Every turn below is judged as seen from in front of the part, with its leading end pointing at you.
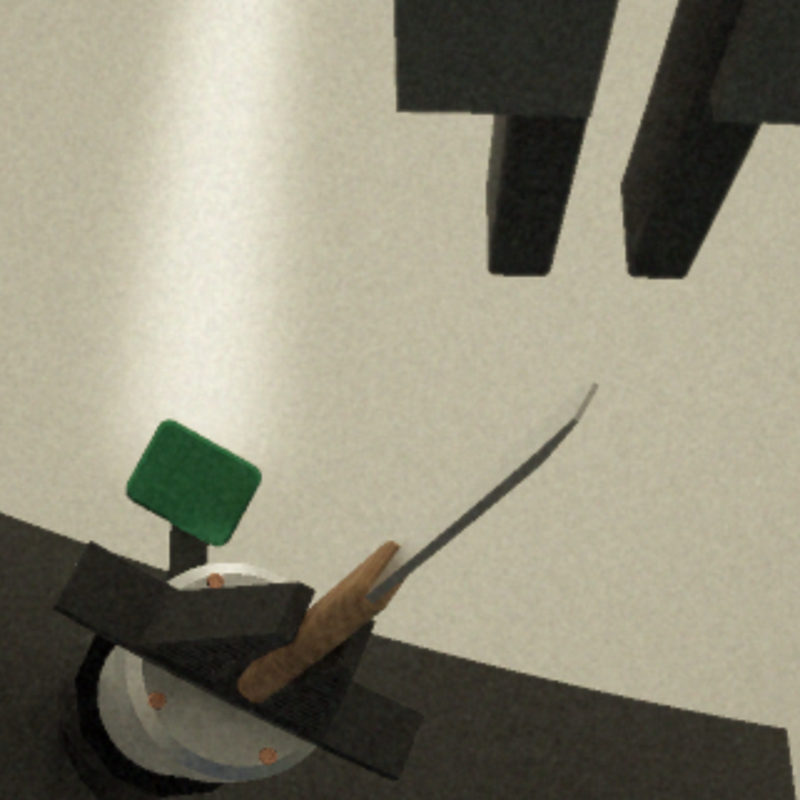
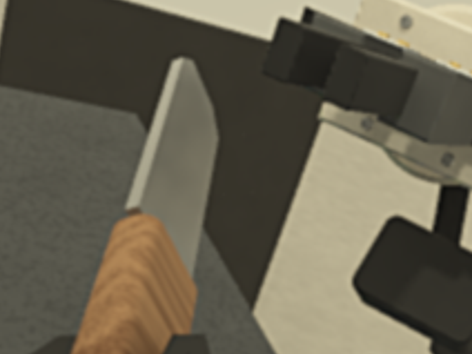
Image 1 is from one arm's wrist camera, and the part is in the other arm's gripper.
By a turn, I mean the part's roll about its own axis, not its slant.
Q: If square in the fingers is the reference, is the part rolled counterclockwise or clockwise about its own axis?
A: clockwise
